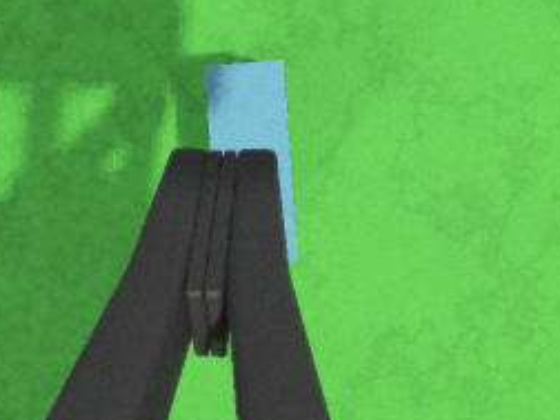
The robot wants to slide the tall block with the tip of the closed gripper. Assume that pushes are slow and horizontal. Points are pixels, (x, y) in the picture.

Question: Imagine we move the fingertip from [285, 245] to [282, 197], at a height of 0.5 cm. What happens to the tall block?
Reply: It slides along with almost no turn.
